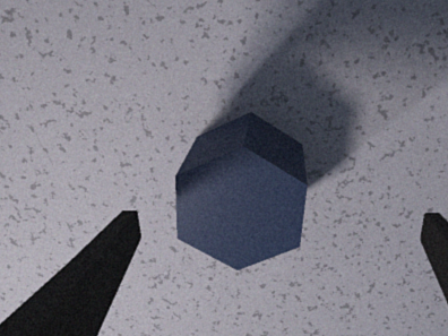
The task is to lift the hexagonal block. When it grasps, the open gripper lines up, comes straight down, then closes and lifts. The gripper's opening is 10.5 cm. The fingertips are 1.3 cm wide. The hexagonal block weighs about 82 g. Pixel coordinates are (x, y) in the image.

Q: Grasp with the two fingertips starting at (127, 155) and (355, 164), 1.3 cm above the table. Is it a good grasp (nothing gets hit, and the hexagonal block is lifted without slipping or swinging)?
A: Yes
